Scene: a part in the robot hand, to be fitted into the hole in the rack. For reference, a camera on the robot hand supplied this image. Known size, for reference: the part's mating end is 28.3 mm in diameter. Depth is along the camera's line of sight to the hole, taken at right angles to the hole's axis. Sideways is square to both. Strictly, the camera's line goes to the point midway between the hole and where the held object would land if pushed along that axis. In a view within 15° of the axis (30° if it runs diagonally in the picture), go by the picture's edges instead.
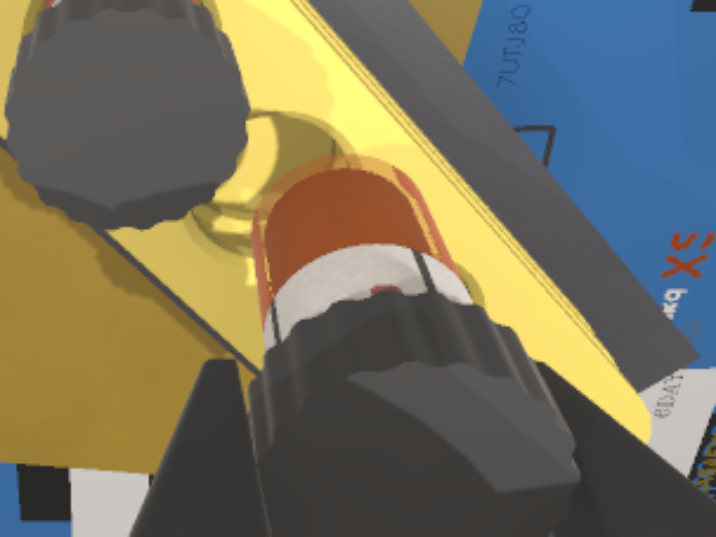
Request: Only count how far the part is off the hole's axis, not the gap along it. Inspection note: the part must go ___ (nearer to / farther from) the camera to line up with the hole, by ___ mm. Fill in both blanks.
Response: Farther from, 3.9 mm
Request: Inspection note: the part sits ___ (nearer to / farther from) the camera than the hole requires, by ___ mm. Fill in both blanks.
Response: Nearer to, 3.9 mm
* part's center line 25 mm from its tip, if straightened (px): (375, 322)
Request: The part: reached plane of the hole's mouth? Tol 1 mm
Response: no
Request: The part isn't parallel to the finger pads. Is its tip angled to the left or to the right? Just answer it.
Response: right
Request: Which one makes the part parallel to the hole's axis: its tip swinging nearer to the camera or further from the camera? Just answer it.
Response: nearer
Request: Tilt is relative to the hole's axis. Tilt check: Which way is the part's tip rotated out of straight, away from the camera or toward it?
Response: The tip is rotated 3° away from the camera.
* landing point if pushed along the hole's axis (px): (311, 161)
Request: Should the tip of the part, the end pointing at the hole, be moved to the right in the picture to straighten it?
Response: No
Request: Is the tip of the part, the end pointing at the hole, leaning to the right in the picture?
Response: Yes
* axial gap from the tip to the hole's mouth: 23.9 mm
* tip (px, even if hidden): (338, 230)
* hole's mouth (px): (271, 195)
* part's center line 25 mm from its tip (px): (363, 318)
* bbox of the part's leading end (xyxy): [259, 159, 419, 295]
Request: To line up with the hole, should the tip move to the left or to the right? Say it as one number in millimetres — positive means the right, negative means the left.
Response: -8.8
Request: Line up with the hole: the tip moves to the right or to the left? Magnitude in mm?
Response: left, 8.8 mm
